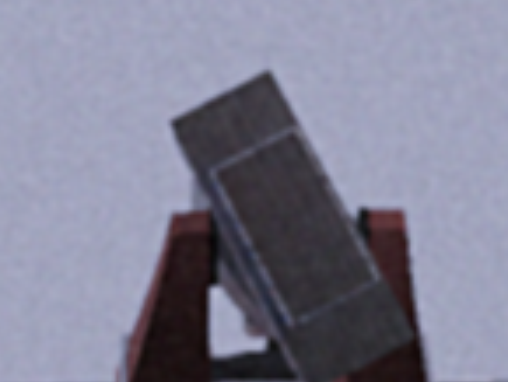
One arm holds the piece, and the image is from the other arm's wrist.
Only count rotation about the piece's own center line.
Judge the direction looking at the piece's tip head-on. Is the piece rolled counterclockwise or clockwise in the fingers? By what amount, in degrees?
26.6° counterclockwise
